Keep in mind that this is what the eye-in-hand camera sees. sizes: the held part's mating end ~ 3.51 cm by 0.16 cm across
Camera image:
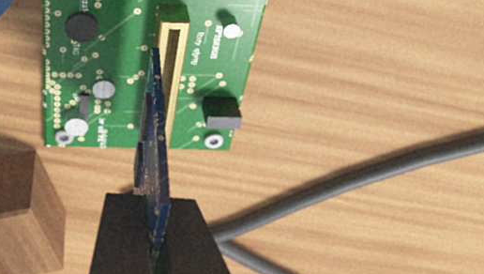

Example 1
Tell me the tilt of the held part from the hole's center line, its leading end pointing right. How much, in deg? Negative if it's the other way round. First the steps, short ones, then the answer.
Leading end at (145, 109)
30 mm back along its center line: (149, 218)
If it were straight, that would be at (156, 218)
The difference has a component of 7.2 px left
At about 5.39 px/mm, that's 7.2 / 5.39 = 1.3 mm
Its rear end leans asin(1.3 / 30) = 2° that way, so its leading end points right
Answer: 2
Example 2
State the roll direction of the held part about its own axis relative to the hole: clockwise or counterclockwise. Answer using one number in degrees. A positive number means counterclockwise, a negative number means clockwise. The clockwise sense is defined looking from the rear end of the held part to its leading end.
-2
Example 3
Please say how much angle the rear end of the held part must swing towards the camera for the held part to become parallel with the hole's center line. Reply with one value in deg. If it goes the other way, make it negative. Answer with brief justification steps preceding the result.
If it were straight, the held part would be seen about 43° from end-on
It's seen about 42° from end-on
Its rear end leans 43 - 42 = 1° closer to the camera, so its leading end points farther from the camera
Answer: -1
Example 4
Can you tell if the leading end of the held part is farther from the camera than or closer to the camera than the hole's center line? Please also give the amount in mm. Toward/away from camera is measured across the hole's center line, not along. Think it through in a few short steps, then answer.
Leading end at (145, 109), hole at (165, 92)
Gap along the axis ≈ 6.3 mm
Pushed straight in, it lands at (143, 91)
Its miss has a component of 3.8 px closer to the camera
Scale that way ≈ 3.24 px/mm
Offset = 3.8 / 3.24 = 1.2 mm
Answer: 1.2 mm closer
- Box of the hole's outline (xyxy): [152, 28, 181, 147]
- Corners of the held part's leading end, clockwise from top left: (151, 46), (159, 47), (139, 163), (133, 162)
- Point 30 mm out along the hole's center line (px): (180, 193)
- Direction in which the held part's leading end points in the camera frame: [0.02, -0.61, 0.79]
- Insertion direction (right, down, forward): [-0.02, -0.61, 0.79]
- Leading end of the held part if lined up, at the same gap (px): (168, 110)
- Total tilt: 3°
